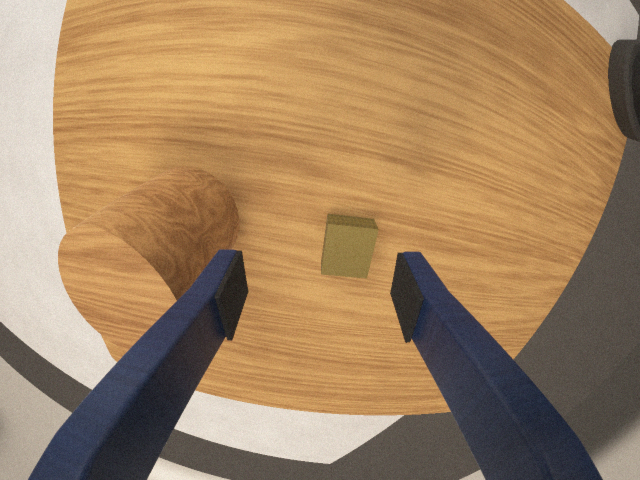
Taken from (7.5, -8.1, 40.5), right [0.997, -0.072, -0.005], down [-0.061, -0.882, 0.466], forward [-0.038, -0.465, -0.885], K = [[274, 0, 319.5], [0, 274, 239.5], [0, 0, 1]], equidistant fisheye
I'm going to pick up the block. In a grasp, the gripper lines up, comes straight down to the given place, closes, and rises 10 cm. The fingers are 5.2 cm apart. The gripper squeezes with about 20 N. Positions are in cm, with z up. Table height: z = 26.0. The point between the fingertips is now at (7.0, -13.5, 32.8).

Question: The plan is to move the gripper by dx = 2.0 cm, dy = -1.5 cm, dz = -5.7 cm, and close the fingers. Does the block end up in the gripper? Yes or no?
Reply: Yes

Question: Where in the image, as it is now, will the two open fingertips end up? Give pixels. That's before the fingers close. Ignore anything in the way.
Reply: (310, 233) and (402, 234)

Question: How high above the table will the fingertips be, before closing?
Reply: 1.1 cm
